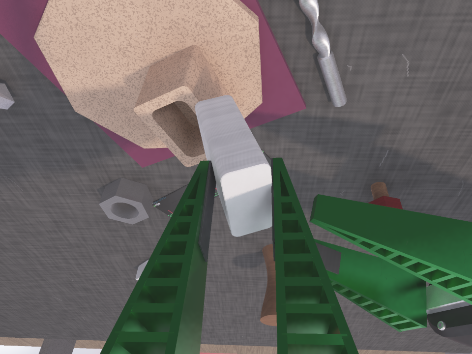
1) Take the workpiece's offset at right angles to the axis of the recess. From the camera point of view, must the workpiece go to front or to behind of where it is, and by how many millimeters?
To behind, 14.4 mm
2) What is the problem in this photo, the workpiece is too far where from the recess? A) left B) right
B
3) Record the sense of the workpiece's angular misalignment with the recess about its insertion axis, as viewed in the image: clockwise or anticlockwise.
clockwise
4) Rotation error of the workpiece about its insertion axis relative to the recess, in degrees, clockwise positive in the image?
+22
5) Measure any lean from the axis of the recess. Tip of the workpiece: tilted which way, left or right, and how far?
15° to the left
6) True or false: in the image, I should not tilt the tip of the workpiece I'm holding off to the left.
True
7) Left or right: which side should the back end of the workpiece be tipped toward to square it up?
Left
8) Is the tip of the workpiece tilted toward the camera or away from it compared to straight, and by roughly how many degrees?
Away from the camera, 13°
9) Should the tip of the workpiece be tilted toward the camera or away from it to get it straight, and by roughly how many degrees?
Toward the camera, 13°
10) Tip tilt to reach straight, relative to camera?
13° toward the camera.
